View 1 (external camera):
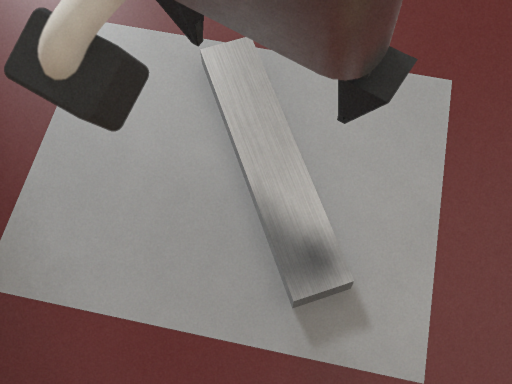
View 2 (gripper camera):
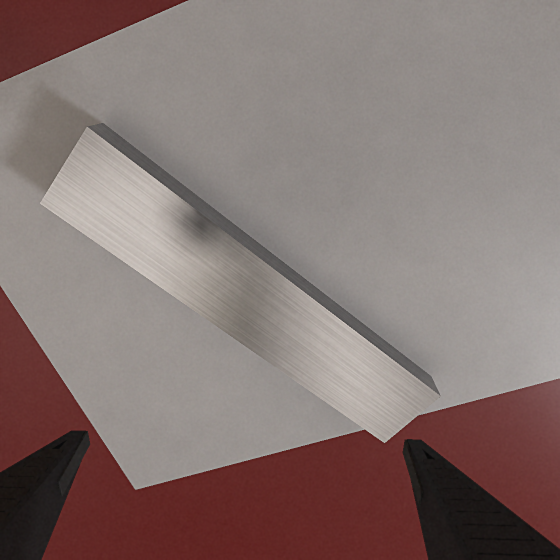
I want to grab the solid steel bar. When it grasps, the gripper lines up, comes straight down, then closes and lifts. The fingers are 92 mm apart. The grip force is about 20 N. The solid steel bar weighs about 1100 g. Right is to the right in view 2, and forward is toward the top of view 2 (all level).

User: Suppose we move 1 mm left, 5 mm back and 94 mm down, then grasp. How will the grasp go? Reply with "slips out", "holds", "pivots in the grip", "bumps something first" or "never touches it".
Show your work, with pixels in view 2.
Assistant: Open fingertips: [165, 307] and [355, 312]
Their height above the table: 11 mm
Way in: clear.
The fingers overlap it by 6 mm from their tips.
They meet a corner or a slope.
That's too steep for friction to hold.
Answer: slips out

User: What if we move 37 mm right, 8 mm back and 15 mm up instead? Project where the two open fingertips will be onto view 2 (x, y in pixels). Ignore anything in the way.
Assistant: [209, 501] and [551, 510]

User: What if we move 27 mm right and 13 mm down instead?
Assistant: [189, 409] and [479, 416]

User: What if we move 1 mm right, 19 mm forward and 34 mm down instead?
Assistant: [122, 323] and [389, 329]

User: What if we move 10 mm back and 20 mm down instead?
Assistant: [117, 417] and [386, 425]

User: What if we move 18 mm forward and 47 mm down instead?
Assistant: [131, 307] and [379, 313]
